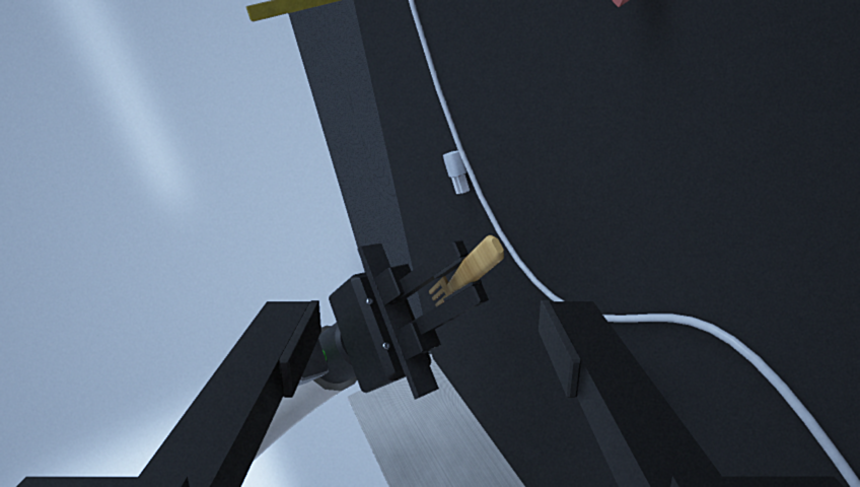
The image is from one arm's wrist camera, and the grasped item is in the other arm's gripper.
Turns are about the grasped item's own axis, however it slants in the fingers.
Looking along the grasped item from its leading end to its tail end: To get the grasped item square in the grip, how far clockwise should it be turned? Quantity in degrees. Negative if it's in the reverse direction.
4
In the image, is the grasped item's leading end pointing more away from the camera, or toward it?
Toward
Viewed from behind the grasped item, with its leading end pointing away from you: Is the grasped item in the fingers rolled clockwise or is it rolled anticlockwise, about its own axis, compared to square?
Clockwise
